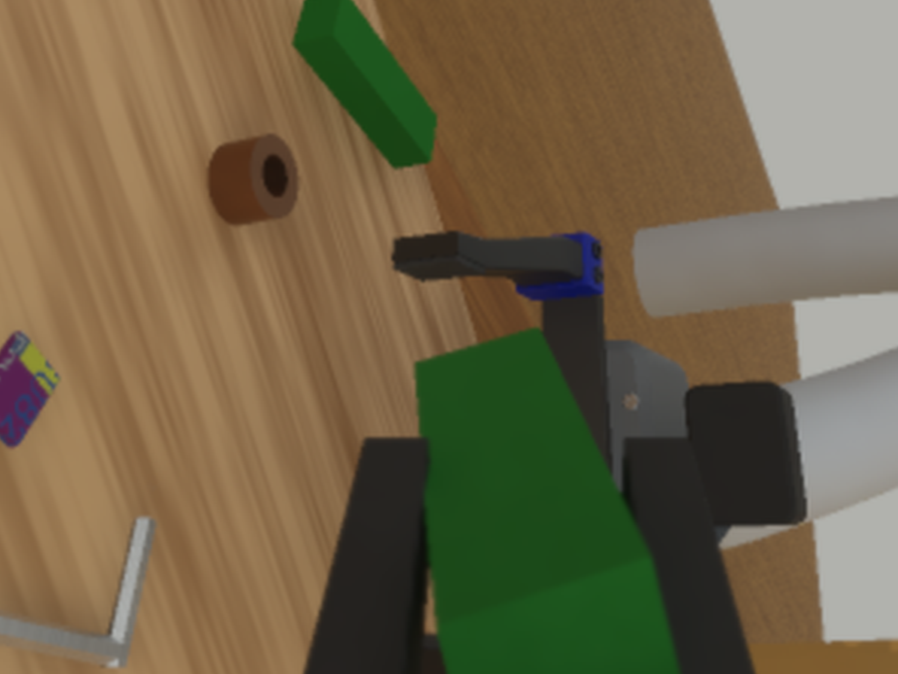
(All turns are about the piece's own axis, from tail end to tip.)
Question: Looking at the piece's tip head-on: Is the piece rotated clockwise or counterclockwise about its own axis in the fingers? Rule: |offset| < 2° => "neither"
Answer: clockwise
